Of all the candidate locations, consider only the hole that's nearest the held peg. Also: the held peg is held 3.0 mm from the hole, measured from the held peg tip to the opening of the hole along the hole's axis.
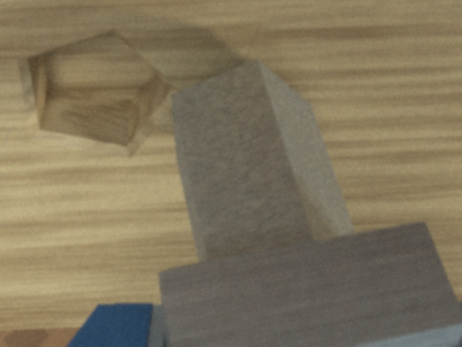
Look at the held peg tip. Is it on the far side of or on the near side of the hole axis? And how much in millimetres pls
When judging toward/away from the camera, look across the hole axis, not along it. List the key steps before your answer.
Tip at (234, 113), hole at (95, 97)
Gap along the axis ≈ 3.0 mm
Pushed straight in, it lands at (234, 94)
Its miss has a component of 9.1 px to the near side
Scale that way ≈ 7.32 px/mm
Offset = 9.1 / 7.32 = 1.2 mm
Answer: near side, 1.2 mm
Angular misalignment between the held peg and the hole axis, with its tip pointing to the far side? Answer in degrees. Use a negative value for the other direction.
-4
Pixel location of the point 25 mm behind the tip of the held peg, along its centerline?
(289, 311)
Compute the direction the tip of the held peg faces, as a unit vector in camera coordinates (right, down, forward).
[-0.21, -0.57, 0.79]
